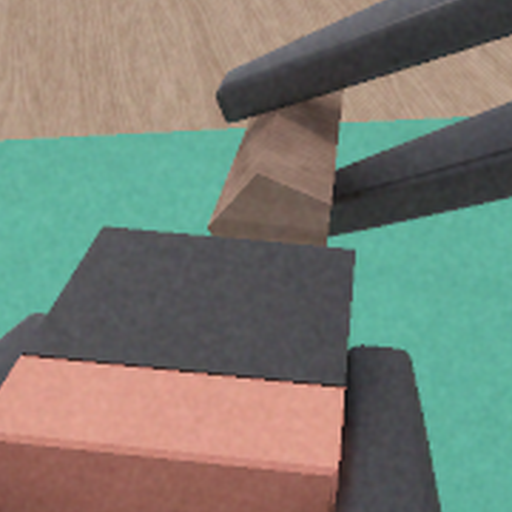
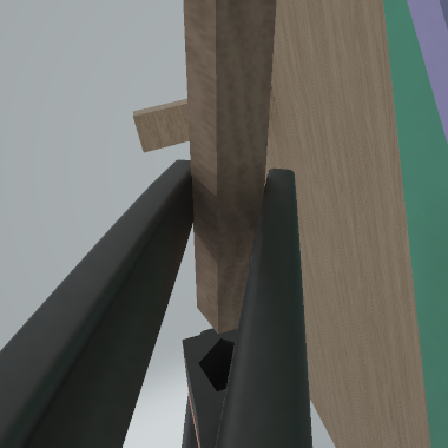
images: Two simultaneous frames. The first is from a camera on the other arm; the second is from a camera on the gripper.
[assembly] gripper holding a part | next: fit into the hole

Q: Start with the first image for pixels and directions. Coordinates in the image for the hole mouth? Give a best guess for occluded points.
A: (225, 342)
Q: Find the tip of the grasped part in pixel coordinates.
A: (273, 235)
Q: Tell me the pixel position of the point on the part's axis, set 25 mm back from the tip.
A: (288, 171)
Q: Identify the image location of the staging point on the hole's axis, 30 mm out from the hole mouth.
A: (259, 226)
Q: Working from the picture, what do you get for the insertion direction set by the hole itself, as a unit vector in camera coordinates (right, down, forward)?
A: [-0.10, 0.48, -0.87]
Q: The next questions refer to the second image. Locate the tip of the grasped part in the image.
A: (229, 307)
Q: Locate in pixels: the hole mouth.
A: (228, 363)
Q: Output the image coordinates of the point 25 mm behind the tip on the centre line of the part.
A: (230, 236)
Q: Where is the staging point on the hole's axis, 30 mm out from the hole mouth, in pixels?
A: (226, 298)
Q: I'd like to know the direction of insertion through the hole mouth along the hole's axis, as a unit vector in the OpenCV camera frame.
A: [-0.02, 0.85, 0.53]
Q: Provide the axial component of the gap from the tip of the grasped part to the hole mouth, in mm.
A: 28.4
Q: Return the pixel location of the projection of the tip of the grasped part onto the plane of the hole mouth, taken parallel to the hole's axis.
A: (230, 369)
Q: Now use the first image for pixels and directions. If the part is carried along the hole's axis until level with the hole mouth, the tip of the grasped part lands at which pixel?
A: (244, 347)
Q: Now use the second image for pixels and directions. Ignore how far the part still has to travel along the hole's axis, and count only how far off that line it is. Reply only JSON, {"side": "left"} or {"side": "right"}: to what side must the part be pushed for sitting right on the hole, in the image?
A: {"side": "left"}
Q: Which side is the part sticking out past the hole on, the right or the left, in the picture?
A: right
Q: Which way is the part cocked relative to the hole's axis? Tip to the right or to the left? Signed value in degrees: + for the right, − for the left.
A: -1
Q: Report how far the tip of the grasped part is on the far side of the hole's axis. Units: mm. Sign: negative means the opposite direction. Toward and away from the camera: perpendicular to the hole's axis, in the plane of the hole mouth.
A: -1.9
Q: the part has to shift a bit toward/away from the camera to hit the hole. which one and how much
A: away, 1.9 mm
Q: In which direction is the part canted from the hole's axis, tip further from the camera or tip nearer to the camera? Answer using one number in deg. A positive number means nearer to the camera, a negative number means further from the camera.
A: 1
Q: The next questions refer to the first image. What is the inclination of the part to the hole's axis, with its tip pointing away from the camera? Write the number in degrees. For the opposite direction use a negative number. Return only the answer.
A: -2
